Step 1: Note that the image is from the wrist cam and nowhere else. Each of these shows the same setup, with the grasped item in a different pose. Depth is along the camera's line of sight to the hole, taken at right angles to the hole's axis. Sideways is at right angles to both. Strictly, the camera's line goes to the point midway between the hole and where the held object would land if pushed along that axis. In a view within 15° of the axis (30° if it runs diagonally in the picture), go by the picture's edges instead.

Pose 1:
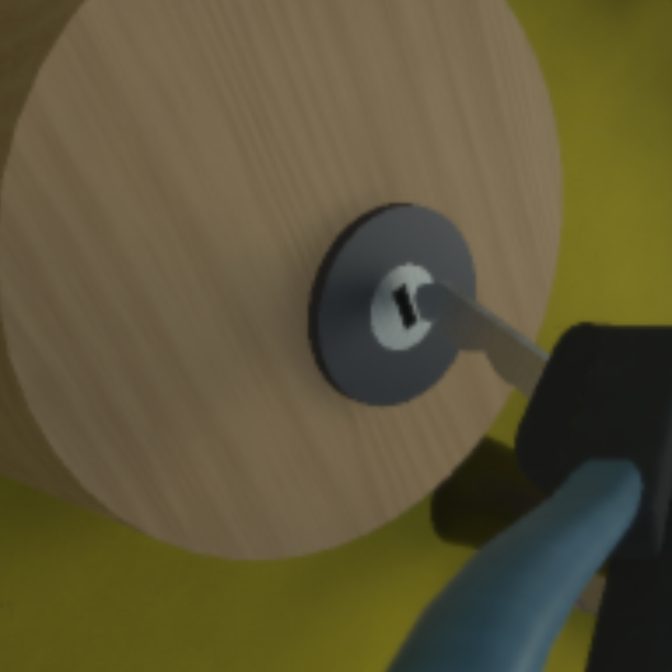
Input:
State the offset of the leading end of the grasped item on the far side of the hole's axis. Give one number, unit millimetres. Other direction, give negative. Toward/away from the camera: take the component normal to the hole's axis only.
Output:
+0.5
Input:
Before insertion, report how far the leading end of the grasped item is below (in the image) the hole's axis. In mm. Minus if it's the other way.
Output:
-2.8
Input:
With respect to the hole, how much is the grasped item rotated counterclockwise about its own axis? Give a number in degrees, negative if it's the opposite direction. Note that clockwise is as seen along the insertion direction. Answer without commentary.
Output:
-34
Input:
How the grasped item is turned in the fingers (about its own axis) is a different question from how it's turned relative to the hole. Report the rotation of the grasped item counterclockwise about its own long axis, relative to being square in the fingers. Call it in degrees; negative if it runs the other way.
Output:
-33

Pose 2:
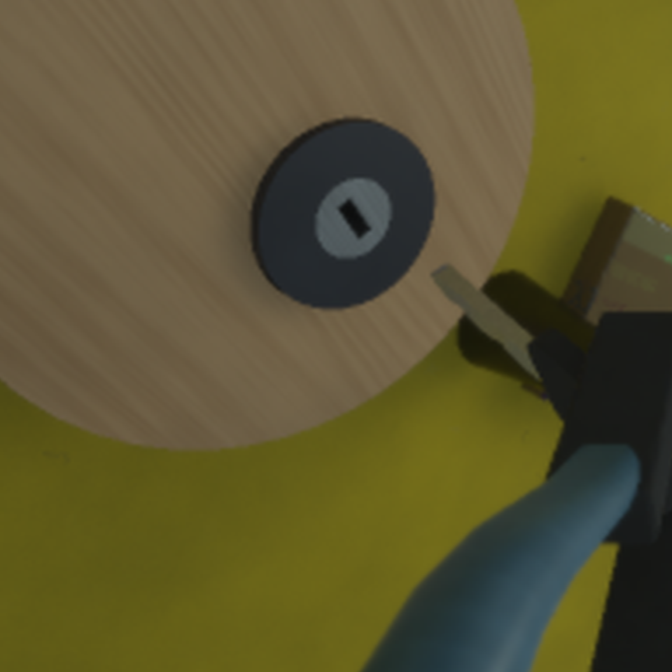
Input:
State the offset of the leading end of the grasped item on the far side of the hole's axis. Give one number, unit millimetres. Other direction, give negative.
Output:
+2.1
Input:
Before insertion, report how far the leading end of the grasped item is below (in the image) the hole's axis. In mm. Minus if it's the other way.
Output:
+1.4
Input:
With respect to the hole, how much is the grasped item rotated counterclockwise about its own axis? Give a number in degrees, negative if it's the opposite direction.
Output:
-2
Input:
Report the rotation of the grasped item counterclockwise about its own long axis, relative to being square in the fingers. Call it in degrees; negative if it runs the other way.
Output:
+15

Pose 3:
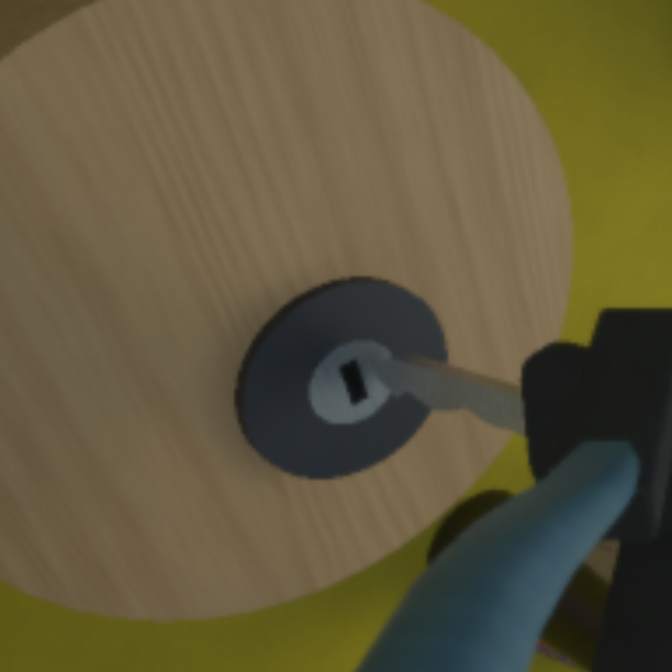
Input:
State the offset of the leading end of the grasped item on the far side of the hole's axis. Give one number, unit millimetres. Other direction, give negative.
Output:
+2.1
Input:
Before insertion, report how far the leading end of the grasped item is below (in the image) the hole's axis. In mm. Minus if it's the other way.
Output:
-3.6
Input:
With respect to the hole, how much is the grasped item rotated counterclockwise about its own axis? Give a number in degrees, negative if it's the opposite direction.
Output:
-9
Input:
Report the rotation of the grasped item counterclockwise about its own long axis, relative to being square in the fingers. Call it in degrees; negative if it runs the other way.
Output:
-9

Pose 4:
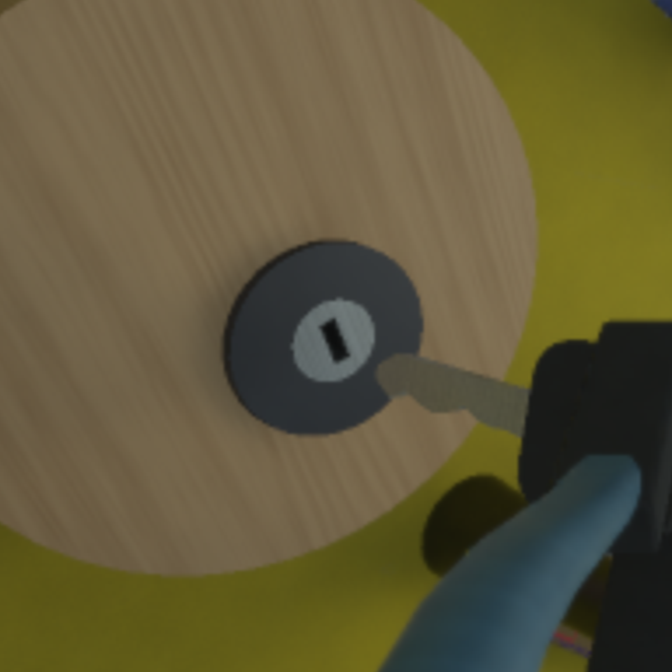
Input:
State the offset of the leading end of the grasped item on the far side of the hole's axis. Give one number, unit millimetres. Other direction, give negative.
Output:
+0.8
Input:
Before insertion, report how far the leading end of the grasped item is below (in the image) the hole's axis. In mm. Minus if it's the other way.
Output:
+1.0
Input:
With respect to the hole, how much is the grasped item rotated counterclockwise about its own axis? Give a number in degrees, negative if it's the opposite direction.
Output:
-30
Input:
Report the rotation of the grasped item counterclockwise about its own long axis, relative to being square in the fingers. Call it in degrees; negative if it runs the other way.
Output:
-30

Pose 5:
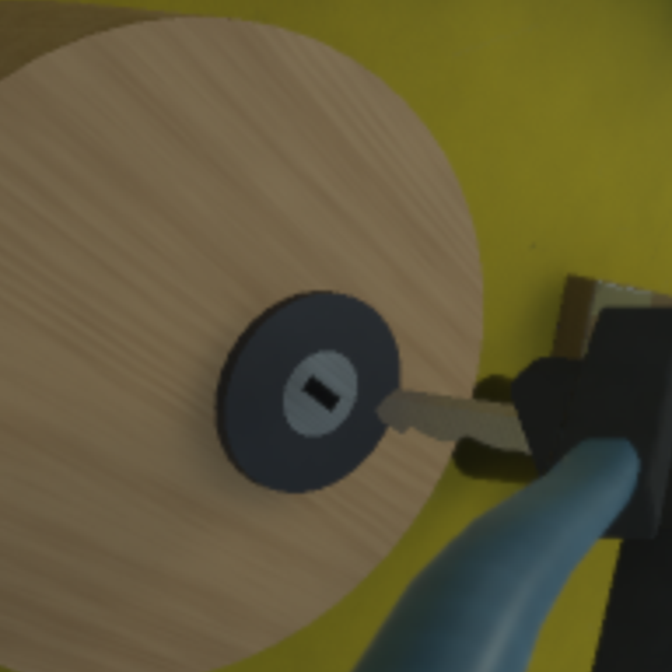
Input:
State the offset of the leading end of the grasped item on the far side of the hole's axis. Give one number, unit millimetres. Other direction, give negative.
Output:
+1.9
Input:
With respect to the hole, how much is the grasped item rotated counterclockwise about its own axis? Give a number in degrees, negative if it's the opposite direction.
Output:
-25
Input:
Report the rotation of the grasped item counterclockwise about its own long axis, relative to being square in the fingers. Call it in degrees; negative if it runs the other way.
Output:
0

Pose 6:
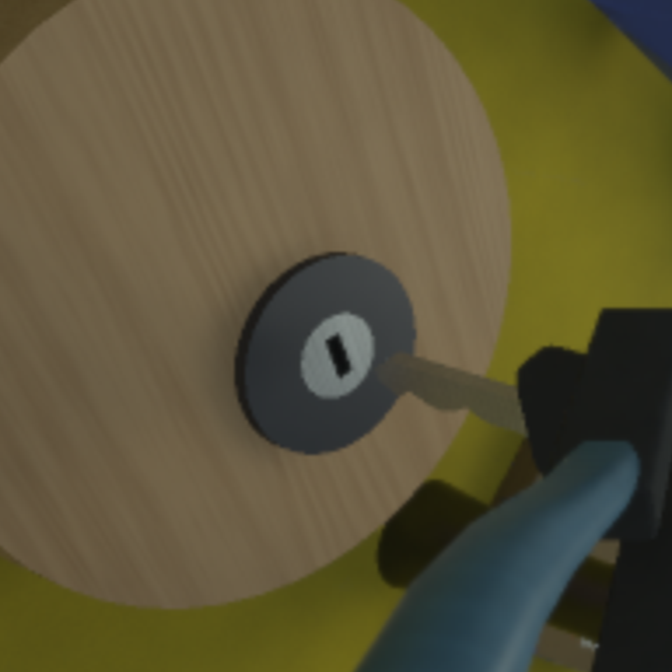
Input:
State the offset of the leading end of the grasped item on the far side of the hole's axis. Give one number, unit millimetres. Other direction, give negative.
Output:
0.0
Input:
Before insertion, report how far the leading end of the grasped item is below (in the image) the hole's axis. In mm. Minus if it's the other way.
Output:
0.0
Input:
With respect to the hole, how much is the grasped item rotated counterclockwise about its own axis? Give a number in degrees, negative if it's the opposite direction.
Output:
0
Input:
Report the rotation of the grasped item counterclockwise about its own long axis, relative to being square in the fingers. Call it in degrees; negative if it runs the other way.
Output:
0

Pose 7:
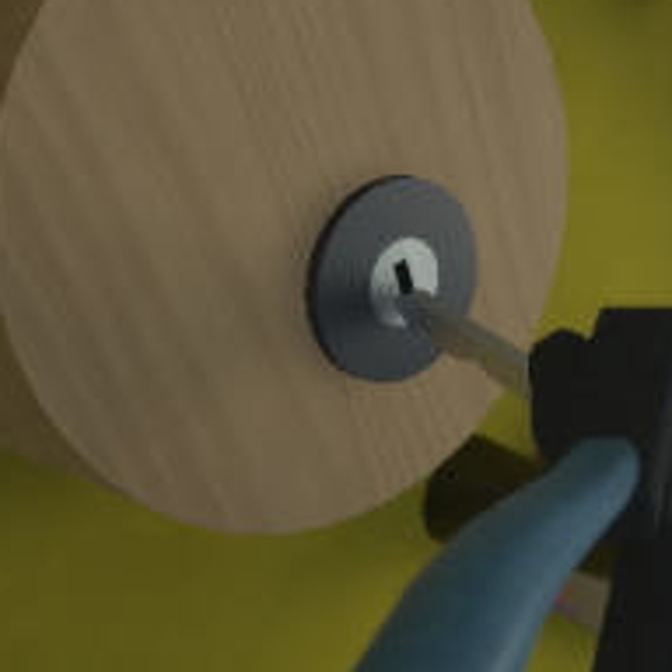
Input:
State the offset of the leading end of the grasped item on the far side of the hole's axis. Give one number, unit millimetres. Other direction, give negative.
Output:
-0.1
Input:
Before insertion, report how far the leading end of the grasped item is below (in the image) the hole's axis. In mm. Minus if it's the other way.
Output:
+2.6
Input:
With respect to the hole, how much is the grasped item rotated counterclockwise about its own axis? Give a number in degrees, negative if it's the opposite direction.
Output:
0
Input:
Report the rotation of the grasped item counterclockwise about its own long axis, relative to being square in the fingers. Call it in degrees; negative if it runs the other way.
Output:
-1

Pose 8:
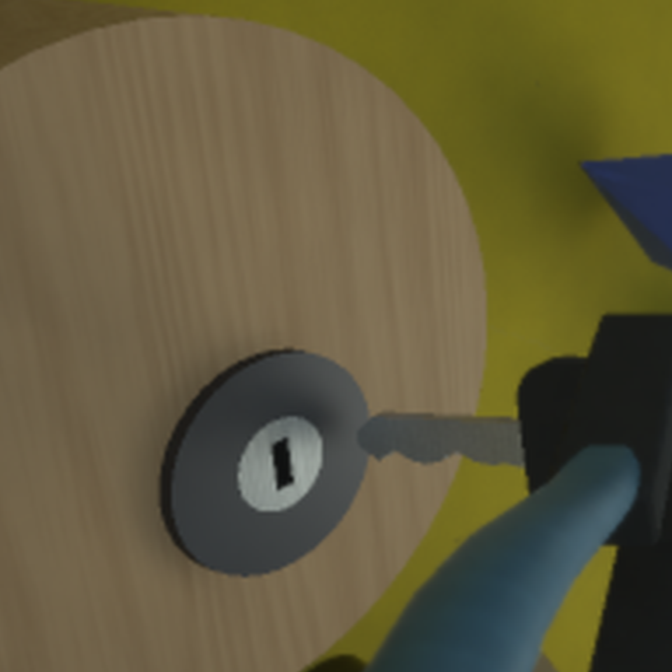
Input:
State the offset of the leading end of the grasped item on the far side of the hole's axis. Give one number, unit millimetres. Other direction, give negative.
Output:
+9.0
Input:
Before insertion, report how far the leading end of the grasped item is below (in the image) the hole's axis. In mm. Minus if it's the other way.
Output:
-6.6
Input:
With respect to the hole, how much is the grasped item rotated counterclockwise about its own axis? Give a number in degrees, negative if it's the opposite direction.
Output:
-4
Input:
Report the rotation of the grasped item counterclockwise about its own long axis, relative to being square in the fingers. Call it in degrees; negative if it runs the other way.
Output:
-20
